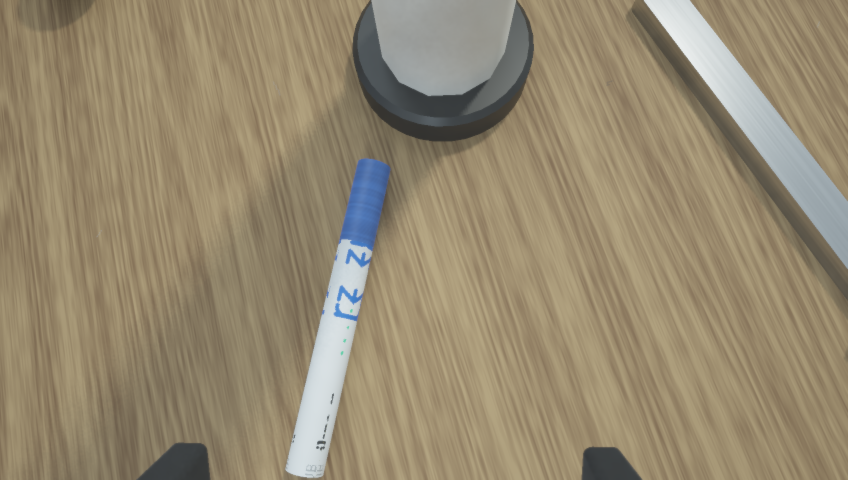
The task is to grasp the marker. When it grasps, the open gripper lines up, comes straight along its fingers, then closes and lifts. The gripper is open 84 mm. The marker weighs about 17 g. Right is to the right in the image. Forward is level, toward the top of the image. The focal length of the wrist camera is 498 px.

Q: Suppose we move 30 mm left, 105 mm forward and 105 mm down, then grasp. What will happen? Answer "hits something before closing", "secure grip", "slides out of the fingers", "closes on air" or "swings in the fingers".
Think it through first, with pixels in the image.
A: Open fingertips: (267, 190) and (441, 189)
Their height above the table: 8 mm
Way in: clear.
The fingers overlap it by 13 mm from their tips.
Width at the pads: 16 mm
Once gripped, the pads press on it about 10° from head-on.
Weight: about 17 g
Center of mass: (342, 307)
The pads can hold that.
Answer: secure grip
